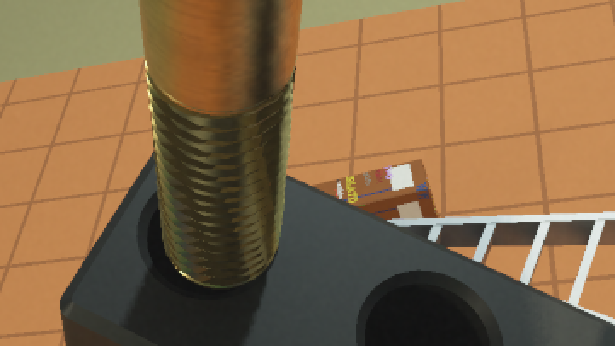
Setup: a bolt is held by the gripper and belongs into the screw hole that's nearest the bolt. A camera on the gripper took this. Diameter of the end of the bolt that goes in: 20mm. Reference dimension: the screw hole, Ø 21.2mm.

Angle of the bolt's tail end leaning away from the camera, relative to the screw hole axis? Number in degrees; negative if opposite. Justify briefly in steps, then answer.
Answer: Tip at (221, 237)
50 mm back along its center line: (220, 70)
If it were straight, that would be at (243, 65)
The difference has a component of 7.2 px toward the camera
At about 6.21 px/mm, that's 7.2 / 6.21 = 1.2 mm
Its tail end leans asin(1.2 / 50) = 1° that way, so its tip points away from the camera
So: -1
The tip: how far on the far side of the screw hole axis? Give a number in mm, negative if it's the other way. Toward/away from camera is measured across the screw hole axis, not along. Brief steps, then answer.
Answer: Tip at (221, 237), screw hole at (208, 233)
Gap along the axis ≈ 2.7 mm
Pushed straight in, it lands at (220, 244)
Its miss has a component of 9.5 px toward the camera
Scale that way ≈ 5.26 px/mm
Offset = 9.5 / 5.26 = 1.8 mm
So: -1.8
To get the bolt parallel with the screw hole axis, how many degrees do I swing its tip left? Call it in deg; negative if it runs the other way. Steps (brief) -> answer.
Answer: Tip at (221, 237)
50 mm back along its center line: (220, 70)
If it were straight, that would be at (243, 65)
The difference has a component of 22.0 px left
At about 7.65 px/mm, that's 22.0 / 7.65 = 2.9 mm
Its tail end leans asin(2.9 / 50) = 3° that way, so its tip points right
So: 3
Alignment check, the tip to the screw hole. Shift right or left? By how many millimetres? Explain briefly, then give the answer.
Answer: Tip at (221, 237), screw hole at (208, 233)
Gap along the axis ≈ 2.7 mm
Pushed straight in, it lands at (220, 244)
Its miss has a component of 13.2 px right
Scale that way ≈ 5.83 px/mm
Offset = 13.2 / 5.83 = 2.3 mm
So: left, 2.3 mm
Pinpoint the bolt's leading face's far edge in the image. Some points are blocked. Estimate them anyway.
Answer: (226, 190)
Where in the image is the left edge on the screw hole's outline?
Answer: (147, 226)
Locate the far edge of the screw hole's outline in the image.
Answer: (214, 180)
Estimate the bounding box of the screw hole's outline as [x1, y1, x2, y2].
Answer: [147, 180, 269, 290]
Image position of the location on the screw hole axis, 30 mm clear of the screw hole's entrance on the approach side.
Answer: (218, 142)
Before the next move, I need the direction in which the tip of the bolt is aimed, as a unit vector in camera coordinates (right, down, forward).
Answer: [-0.01, 0.54, 0.84]
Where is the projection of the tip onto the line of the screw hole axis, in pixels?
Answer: (209, 226)
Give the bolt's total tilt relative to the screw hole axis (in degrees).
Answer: 4 deg
